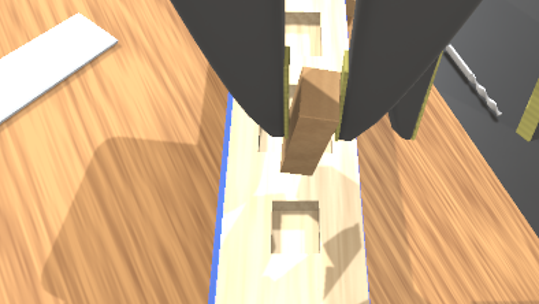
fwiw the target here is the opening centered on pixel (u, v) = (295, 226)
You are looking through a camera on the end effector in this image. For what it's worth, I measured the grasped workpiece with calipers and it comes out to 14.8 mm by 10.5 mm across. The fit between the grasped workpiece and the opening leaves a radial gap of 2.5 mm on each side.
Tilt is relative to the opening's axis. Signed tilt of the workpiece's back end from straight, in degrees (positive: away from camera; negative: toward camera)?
-15°

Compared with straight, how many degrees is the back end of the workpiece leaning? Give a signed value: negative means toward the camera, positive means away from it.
-15°

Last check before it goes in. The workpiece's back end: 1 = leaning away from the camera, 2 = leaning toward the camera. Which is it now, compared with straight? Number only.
2

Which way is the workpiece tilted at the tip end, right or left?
Left

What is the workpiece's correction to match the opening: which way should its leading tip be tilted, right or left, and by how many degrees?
Right, 8 degrees

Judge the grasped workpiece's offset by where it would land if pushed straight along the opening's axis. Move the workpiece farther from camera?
No
